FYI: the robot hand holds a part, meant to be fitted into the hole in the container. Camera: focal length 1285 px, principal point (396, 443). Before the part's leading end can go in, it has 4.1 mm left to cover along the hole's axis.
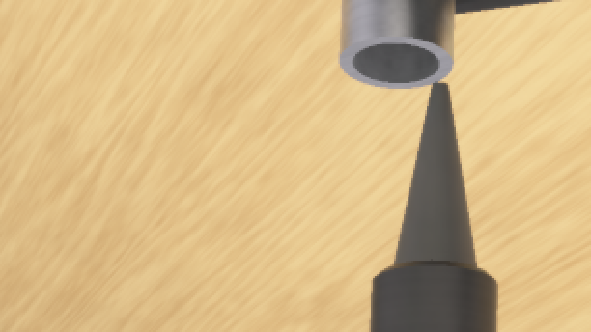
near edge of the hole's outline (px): (396, 43)
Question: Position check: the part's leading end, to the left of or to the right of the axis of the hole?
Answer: right
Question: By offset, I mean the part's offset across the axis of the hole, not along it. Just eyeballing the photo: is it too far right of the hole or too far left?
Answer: It's too far right.
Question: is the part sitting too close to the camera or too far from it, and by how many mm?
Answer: too close to the camera, 2.3 mm
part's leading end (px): (440, 85)
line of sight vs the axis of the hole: 63.9°
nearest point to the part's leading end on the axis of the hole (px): (395, 91)
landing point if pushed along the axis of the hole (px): (441, 57)
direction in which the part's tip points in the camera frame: [0.03, -0.99, 0.17]
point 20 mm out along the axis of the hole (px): (391, 200)
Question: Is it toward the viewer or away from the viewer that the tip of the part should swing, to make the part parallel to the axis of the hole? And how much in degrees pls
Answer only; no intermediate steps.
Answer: 0.0°
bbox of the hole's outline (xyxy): [352, 43, 439, 83]
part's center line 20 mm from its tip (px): (436, 225)
